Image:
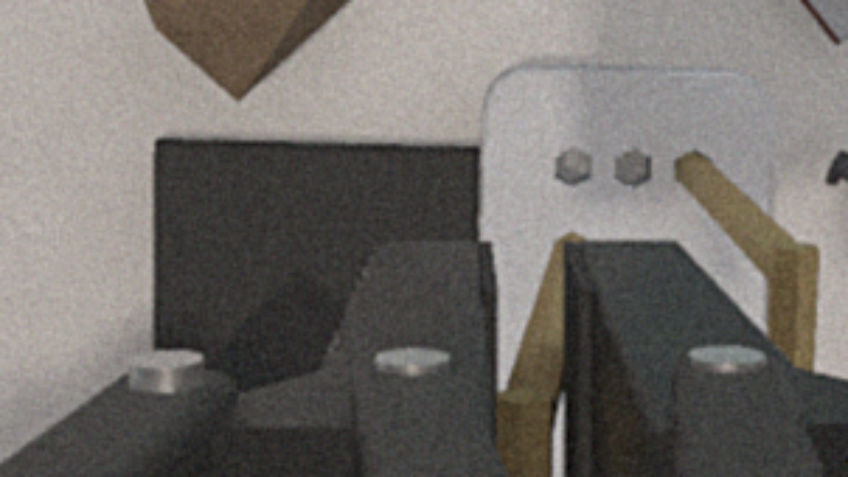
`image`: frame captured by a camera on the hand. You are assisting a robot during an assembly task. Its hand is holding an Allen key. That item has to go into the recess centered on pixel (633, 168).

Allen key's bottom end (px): [572, 250]
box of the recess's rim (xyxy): [615, 149, 651, 188]
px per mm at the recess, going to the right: 7.2
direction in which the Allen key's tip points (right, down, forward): [0.13, -0.14, 0.98]

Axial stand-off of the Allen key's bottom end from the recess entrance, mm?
Hard to tell from nearly end-on: probably 5 to 31 mm. A side view would help.
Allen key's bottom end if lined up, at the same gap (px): [653, 196]
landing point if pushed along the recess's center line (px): [560, 217]

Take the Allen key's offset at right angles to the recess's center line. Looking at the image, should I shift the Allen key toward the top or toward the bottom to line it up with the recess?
Shift it toward the top of the image.

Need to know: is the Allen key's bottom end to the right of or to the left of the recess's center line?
left

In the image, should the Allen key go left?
No

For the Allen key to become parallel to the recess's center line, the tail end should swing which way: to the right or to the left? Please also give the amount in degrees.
right, 7°

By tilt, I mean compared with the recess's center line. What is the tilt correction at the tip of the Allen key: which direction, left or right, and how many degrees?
Left, 7°
